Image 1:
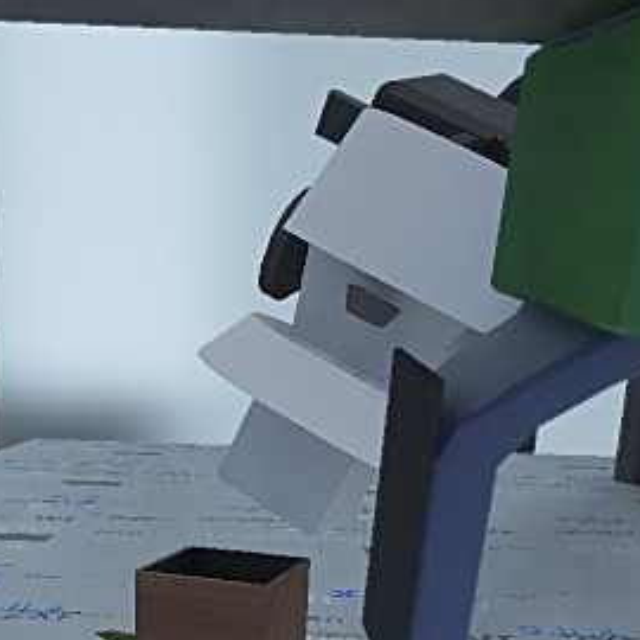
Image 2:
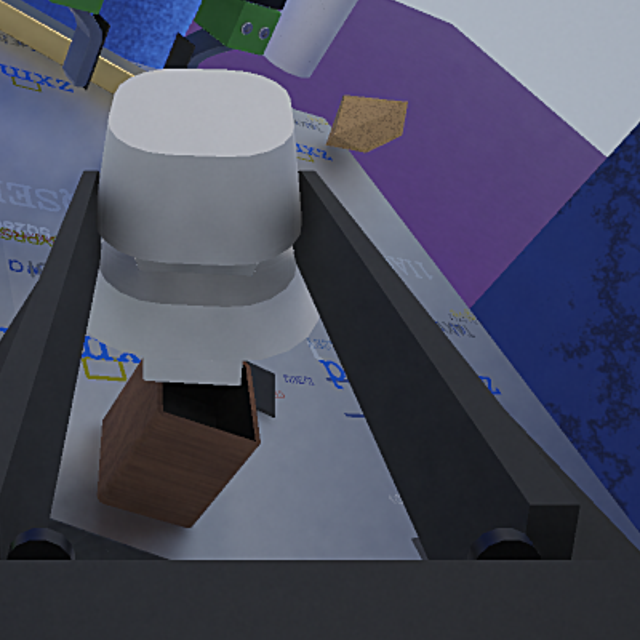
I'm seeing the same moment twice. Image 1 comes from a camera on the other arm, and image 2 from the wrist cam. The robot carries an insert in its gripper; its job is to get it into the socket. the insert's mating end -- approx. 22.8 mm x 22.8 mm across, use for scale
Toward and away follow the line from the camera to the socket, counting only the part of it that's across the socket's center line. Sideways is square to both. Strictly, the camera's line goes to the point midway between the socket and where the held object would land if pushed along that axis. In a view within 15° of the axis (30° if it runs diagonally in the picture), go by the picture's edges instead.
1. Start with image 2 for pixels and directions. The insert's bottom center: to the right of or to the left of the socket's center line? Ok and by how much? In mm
Left, 8 mm

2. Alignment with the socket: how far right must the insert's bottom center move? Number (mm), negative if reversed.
8
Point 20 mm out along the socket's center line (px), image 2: (244, 336)
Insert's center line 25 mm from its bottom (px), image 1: (343, 388)
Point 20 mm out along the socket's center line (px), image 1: (228, 467)

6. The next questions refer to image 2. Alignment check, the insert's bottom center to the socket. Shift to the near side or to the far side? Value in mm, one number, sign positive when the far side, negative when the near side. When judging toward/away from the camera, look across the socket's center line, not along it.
8

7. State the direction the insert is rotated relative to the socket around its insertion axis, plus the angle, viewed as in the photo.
clockwise, 4.1°
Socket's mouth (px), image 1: (225, 564)
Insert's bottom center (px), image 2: (193, 349)
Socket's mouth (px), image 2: (207, 386)

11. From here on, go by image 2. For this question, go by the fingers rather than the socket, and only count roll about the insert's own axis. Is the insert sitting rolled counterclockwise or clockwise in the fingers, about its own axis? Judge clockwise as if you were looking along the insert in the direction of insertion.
Clockwise
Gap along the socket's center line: 13 mm
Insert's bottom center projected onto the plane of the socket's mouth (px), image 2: (169, 383)
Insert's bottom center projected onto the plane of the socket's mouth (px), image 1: (281, 566)

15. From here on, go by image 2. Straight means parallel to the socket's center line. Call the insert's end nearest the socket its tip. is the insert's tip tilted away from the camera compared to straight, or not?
yes

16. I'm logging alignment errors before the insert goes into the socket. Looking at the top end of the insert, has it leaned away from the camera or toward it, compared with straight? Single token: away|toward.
toward
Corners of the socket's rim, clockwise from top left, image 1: (141, 570), (192, 546), (304, 558), (264, 585)
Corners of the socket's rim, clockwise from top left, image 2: (162, 336), (245, 365), (255, 441), (162, 411)
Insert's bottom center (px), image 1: (283, 502)

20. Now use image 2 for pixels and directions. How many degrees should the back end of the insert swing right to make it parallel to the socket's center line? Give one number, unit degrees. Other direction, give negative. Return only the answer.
21.9

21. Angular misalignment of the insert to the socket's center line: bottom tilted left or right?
Right

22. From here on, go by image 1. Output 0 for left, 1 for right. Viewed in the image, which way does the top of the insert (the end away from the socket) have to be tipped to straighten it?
0
